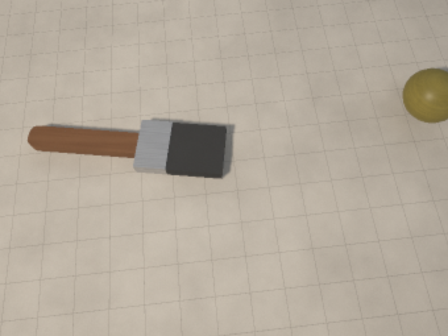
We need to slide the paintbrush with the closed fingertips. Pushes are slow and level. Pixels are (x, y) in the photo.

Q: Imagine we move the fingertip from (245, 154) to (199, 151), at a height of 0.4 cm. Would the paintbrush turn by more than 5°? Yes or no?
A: No
